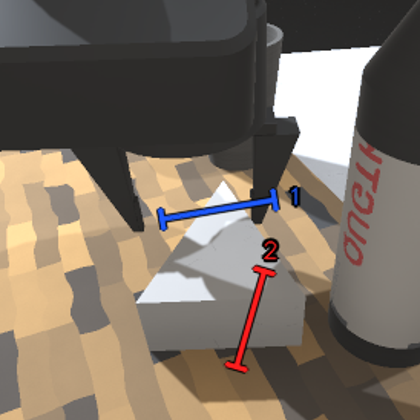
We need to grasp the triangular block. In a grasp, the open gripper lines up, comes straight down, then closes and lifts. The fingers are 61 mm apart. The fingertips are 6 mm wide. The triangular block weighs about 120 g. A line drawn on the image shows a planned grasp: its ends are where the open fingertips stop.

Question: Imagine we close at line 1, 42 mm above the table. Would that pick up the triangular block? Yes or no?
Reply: No
